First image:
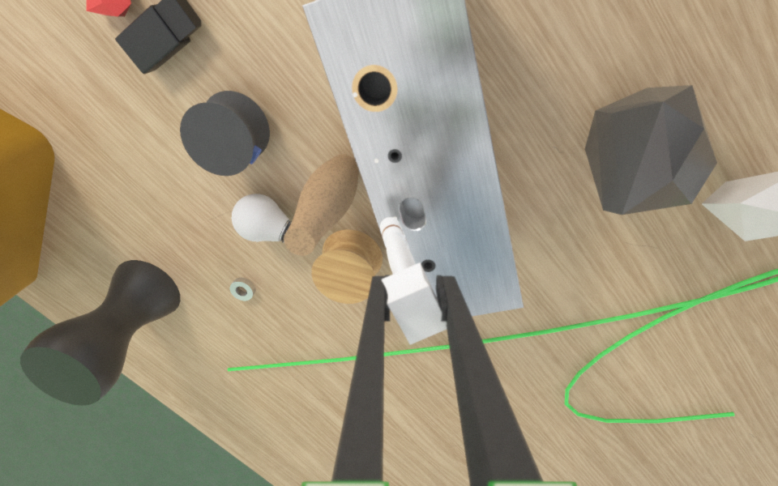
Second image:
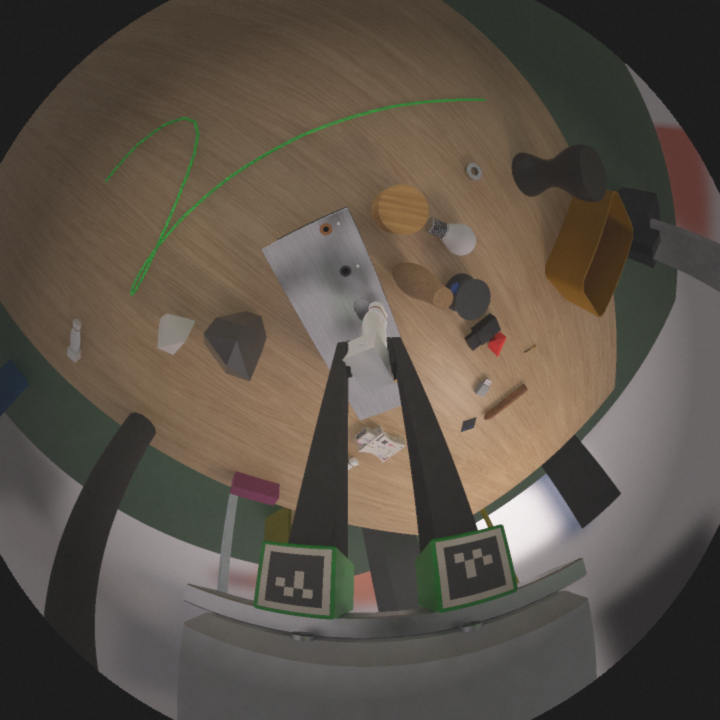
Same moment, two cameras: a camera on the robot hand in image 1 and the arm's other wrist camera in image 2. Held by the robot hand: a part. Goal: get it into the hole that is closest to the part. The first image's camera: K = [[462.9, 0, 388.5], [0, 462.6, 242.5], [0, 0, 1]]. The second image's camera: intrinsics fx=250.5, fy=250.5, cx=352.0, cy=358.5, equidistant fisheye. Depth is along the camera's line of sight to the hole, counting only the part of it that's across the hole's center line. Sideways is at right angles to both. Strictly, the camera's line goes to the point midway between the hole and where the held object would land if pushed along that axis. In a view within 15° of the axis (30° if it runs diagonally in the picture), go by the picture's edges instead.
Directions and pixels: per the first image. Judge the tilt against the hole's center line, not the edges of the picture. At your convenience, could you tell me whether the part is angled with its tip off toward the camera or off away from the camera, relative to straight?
Away
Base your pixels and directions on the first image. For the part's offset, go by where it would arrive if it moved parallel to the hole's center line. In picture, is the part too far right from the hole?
No
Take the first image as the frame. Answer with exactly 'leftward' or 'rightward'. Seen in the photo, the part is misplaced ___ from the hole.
leftward
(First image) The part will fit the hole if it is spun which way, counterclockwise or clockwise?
clockwise
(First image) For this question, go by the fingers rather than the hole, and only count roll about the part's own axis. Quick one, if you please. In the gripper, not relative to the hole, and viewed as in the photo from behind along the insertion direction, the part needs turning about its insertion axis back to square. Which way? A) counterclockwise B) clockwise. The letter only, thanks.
B
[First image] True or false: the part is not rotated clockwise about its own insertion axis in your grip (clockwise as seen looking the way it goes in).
True
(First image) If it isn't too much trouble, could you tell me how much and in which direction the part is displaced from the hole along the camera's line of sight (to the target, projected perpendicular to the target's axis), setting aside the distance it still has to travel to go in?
3.6 mm away from the camera
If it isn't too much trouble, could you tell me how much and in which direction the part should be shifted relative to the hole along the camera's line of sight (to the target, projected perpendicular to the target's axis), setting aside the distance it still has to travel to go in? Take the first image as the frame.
3.6 mm toward the camera
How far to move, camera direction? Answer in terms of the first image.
3.6 mm toward the camera.
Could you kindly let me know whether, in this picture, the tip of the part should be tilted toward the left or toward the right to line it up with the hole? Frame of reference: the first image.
The tip should be tilted toward the right.
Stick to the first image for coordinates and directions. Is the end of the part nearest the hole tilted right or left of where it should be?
left
